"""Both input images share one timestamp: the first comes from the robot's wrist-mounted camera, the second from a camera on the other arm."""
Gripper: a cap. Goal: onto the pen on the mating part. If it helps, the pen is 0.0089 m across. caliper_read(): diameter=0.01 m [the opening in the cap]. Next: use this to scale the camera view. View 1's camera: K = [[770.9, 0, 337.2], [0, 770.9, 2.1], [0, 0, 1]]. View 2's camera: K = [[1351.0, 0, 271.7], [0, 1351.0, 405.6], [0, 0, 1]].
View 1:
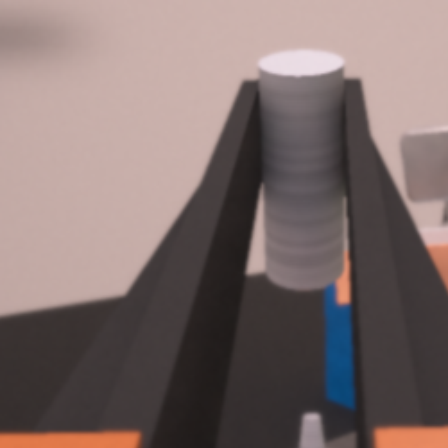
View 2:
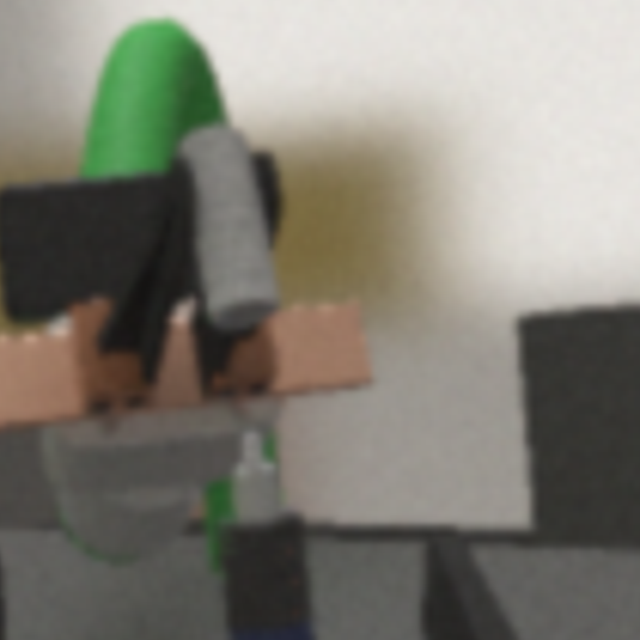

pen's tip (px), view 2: (251, 434)
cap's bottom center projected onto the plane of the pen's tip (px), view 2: (257, 434)
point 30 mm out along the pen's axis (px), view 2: (236, 276)
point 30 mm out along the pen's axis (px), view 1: (310, 225)
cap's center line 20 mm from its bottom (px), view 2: (227, 217)
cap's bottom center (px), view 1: (305, 267)
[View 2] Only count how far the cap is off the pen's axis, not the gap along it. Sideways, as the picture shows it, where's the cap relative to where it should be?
Too far right
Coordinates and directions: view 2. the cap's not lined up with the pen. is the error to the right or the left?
to the right
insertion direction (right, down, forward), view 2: [0.10, 0.99, 0.08]
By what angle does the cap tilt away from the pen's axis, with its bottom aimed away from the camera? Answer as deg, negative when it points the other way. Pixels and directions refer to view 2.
-21
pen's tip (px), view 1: (311, 416)
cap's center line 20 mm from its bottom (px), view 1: (303, 157)
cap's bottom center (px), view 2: (245, 313)
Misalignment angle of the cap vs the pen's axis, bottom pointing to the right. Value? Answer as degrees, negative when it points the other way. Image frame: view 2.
5
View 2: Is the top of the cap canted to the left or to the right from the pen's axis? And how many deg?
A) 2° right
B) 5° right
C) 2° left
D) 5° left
D
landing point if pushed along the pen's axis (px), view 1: (306, 414)
